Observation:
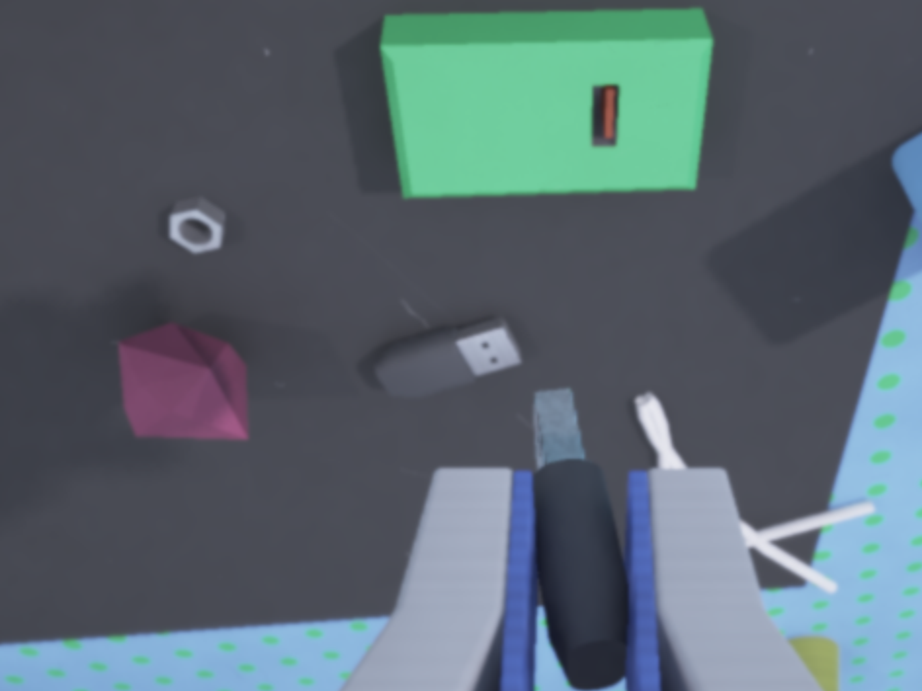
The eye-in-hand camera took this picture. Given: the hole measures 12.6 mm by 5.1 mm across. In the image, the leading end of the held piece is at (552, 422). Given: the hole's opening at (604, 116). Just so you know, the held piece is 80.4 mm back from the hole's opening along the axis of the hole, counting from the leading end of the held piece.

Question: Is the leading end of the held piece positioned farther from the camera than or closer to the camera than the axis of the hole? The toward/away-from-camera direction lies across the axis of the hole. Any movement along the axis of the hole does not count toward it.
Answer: Closer
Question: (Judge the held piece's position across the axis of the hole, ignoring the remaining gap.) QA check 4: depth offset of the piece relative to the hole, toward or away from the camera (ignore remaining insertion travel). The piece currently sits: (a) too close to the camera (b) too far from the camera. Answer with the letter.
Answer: a
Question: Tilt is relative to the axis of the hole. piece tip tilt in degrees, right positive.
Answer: -5
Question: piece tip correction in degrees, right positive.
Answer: 5
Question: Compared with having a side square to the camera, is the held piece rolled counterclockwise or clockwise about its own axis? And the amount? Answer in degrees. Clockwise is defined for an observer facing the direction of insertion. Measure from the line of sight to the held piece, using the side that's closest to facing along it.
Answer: 6 degrees clockwise
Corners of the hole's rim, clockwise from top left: (591, 84), (620, 84), (617, 146), (590, 147)
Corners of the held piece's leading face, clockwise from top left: (532, 391), (570, 386), (570, 452), (536, 456)
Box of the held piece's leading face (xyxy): [532, 386, 570, 456]
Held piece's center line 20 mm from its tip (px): (576, 556)
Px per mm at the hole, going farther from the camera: 5.0
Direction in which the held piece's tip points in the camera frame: [-0.15, -0.75, 0.64]
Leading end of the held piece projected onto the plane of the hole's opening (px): (530, 93)
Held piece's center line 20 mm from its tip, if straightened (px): (561, 556)
